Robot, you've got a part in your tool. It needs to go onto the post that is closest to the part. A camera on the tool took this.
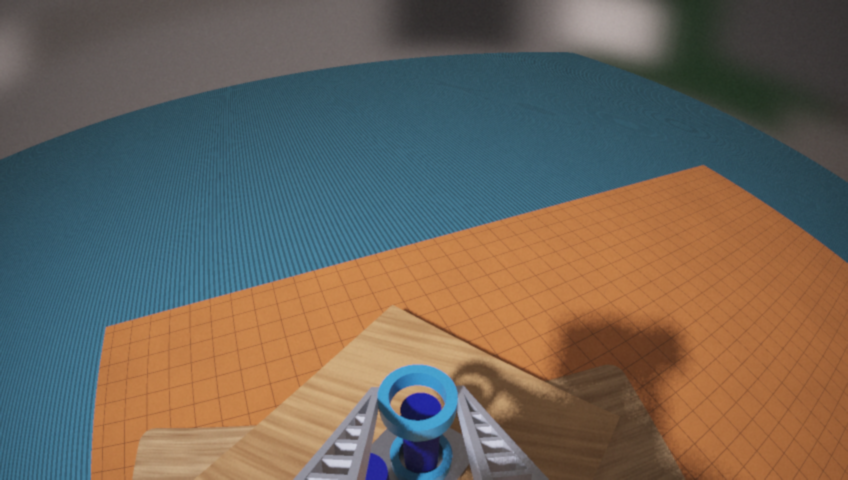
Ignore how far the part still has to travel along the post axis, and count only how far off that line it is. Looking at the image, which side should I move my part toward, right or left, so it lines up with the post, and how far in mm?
Right, 1 mm

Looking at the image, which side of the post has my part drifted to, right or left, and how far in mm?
Left, 1 mm

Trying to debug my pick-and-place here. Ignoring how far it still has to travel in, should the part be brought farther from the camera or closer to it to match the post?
Farther

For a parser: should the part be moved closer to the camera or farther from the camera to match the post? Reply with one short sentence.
It should be moved farther from the camera.
